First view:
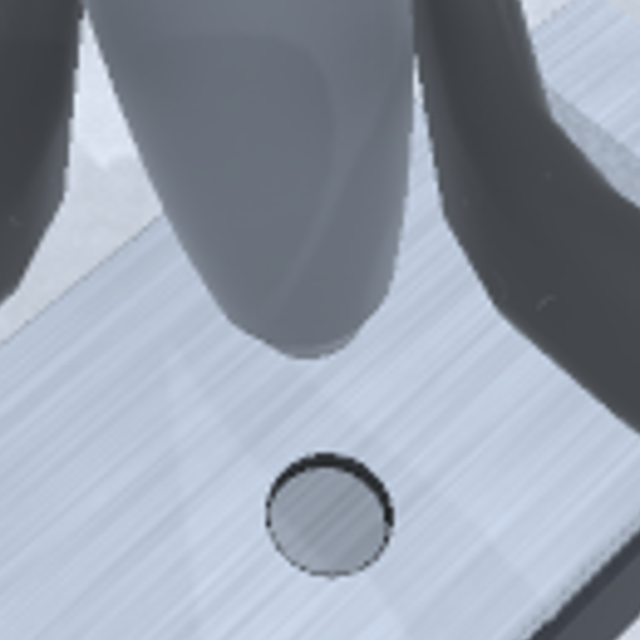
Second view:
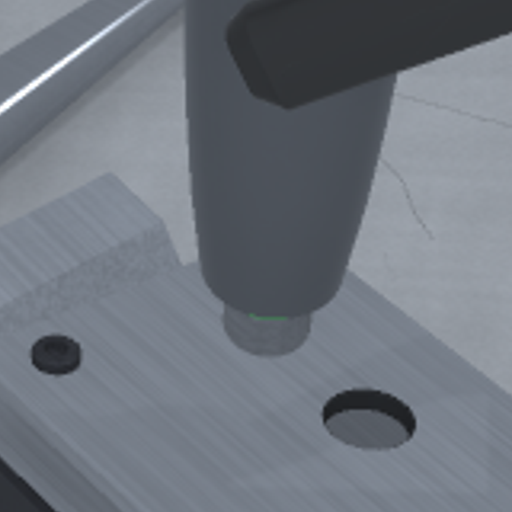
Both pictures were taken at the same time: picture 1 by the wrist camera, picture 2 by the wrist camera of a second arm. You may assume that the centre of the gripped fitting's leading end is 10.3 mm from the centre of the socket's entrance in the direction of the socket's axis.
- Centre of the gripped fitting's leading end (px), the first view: (309,308)
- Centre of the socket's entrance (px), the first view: (329,514)
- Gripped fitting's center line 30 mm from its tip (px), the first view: (263,62)
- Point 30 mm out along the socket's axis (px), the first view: (381,324)
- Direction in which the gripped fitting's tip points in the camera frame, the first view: [0.12, 0.53, 0.84]
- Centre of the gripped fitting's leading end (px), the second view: (266,326)
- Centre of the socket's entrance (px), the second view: (369,419)
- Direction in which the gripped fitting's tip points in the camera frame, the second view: [-0.13, 0.57, 0.81]
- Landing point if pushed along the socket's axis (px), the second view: (256,420)
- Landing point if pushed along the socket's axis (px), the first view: (296,372)
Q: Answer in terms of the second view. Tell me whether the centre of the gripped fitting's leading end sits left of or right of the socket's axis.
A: Left
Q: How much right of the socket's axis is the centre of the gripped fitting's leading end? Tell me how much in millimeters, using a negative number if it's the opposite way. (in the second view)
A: -10
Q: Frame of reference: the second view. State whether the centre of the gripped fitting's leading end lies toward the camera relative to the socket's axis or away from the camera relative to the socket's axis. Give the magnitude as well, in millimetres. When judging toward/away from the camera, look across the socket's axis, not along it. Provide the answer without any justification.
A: Toward, 2 mm
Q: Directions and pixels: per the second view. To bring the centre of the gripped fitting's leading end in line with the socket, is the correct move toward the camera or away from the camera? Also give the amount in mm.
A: Away, 2 mm
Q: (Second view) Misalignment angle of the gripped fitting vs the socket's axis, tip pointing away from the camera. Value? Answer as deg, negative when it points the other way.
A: 9
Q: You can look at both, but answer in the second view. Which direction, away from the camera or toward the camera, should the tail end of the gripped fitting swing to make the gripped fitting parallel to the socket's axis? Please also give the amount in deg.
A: Away, 9°
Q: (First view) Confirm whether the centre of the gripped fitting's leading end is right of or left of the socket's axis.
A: Left
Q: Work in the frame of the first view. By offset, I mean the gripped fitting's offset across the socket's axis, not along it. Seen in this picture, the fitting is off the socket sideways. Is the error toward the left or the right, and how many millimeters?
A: Toward the left, 4 mm
